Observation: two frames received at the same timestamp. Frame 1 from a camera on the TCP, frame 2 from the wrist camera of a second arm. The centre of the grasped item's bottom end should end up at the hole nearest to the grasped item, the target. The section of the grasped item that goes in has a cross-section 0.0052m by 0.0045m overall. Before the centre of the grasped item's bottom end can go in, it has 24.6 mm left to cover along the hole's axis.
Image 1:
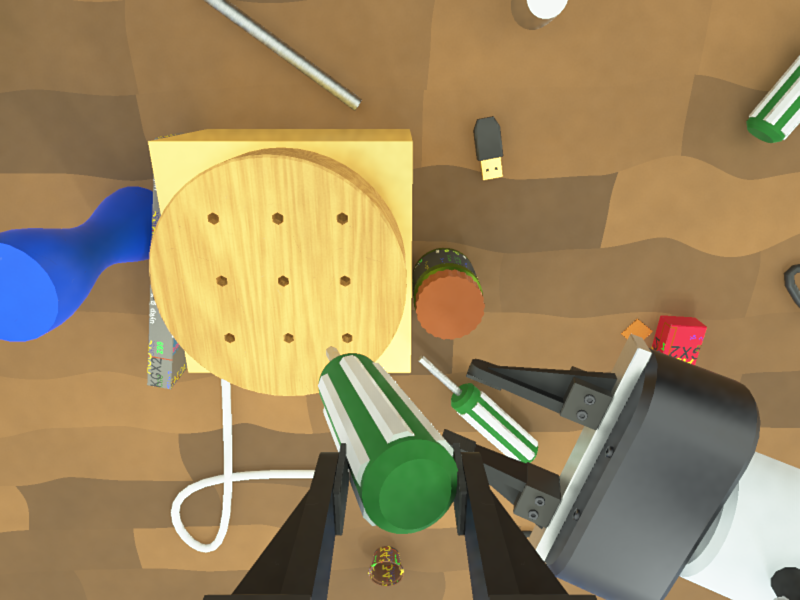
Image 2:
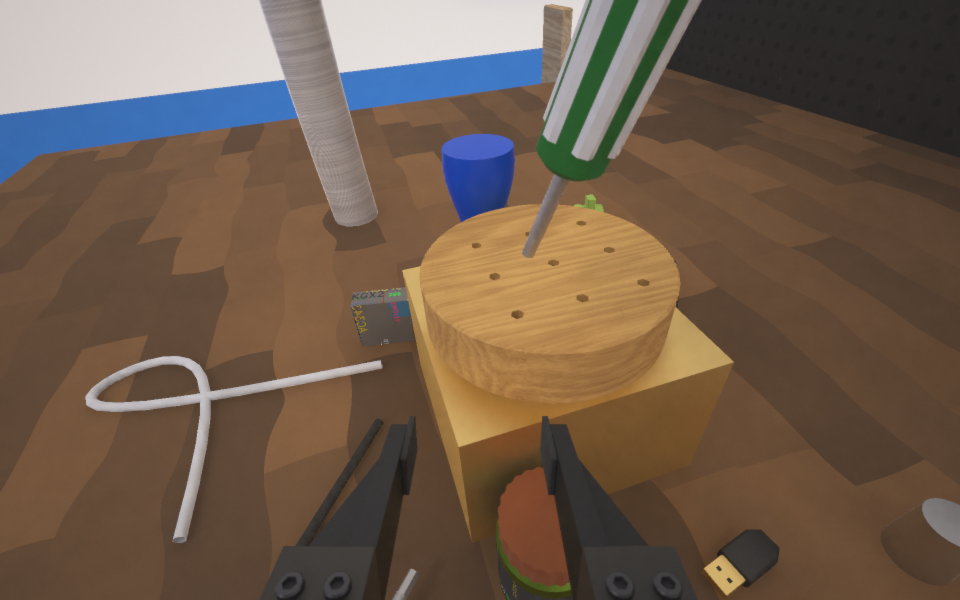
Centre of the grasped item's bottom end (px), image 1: (331, 351)
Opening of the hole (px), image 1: (347, 338)
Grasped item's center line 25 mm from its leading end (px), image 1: (341, 368)
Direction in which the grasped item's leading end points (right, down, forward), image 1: [-0.28, -0.17, 0.95]
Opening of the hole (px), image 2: (517, 314)
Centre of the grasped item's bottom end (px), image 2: (527, 254)
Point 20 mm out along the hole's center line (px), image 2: (517, 273)
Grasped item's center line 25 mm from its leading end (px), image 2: (550, 202)
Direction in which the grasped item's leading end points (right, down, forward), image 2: [-0.22, 0.62, 0.75]
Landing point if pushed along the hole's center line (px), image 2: (526, 304)
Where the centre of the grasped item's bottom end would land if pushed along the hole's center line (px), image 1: (337, 326)
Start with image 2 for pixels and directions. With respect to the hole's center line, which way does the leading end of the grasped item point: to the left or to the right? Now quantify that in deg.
17° left
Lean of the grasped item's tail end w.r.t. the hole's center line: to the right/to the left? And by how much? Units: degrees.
17° right
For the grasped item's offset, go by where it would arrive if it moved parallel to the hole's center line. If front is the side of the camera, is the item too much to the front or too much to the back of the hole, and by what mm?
Too much to the back, 6.3 mm.
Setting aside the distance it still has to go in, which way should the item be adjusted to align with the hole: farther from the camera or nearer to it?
Nearer
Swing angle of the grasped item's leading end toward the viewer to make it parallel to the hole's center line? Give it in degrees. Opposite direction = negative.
11
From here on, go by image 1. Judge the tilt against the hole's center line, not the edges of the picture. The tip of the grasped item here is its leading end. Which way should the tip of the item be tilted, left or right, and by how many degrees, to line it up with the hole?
Right, 13 degrees
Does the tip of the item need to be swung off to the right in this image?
Yes.
